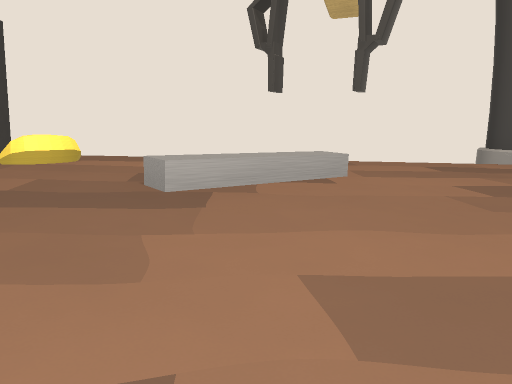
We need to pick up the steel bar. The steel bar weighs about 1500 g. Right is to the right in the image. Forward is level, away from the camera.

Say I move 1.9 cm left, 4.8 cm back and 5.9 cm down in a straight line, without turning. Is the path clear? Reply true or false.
true
